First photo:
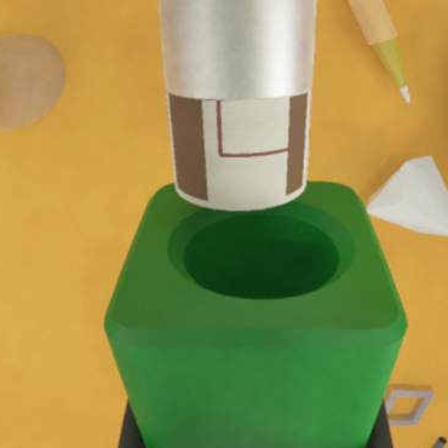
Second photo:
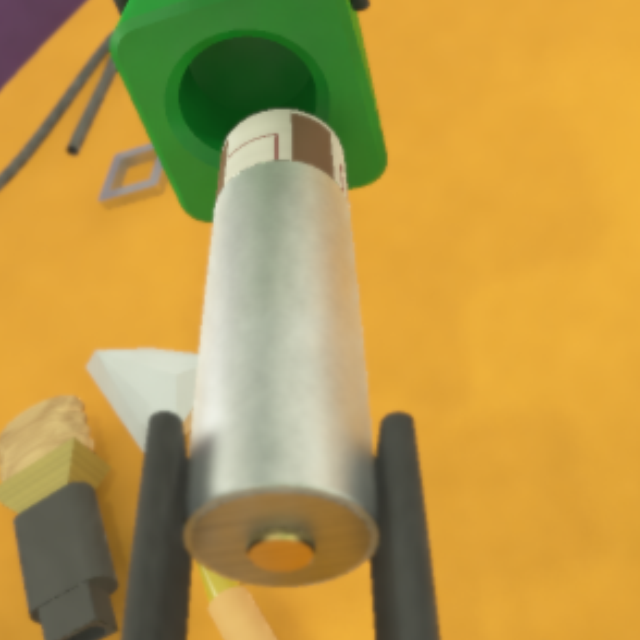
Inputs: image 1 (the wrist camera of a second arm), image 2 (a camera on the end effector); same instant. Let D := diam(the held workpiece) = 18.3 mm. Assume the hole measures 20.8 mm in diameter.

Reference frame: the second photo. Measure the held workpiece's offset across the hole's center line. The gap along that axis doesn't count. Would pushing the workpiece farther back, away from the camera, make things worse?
Yes
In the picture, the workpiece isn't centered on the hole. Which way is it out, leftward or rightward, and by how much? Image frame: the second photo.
Rightward, 5.6 mm
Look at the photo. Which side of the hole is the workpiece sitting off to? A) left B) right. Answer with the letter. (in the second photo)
B
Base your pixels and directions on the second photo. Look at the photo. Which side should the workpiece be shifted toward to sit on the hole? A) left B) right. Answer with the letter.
A
